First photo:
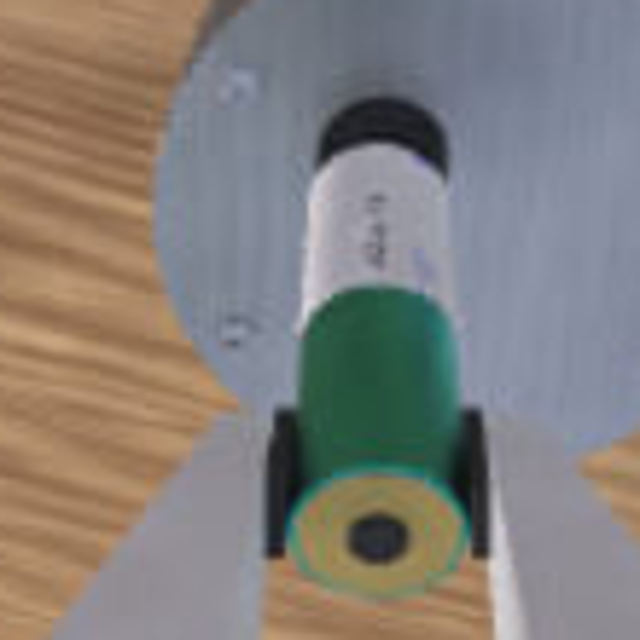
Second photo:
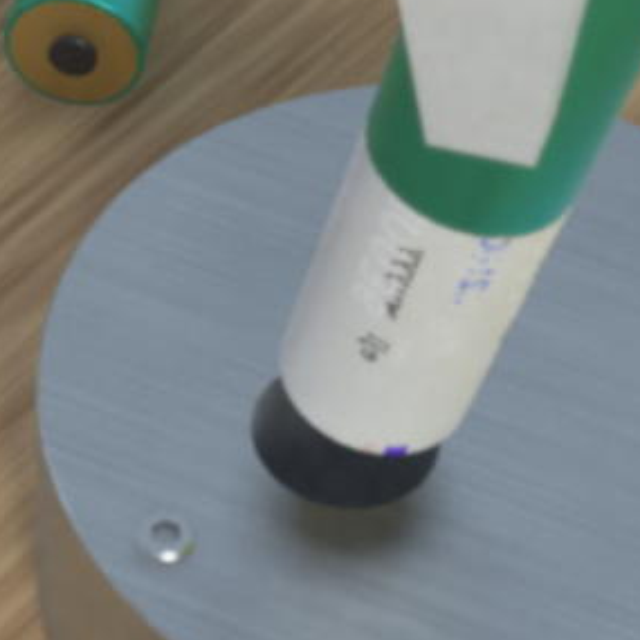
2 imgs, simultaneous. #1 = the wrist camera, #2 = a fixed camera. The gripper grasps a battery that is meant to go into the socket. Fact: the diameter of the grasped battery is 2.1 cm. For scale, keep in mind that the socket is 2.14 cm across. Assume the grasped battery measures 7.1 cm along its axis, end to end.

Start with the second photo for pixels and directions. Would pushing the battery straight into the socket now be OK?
No. Tilt the battery's rear end 8° left, pivoting on its tip. Shift the battery 1.9 mm left and 1.1 mm away from the camera. Then guide it straight in.
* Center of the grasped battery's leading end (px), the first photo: (378, 201)
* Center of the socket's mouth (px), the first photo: (383, 158)
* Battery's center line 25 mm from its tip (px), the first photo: (378, 300)
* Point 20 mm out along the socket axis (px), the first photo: (383, 212)
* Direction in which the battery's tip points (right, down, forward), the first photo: [0.00, -0.50, 0.87]
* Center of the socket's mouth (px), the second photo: (345, 432)
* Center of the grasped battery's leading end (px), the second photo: (374, 374)
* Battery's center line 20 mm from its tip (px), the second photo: (426, 257)
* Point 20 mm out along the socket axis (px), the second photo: (367, 314)
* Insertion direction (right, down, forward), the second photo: [-0.06, 0.57, 0.82]
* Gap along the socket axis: 11.9 mm
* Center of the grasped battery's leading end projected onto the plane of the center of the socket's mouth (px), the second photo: (360, 443)
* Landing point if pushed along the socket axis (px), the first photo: (378, 170)

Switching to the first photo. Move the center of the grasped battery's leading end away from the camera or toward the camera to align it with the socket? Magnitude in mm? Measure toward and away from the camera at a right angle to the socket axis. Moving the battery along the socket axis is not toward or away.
2.0 mm toward
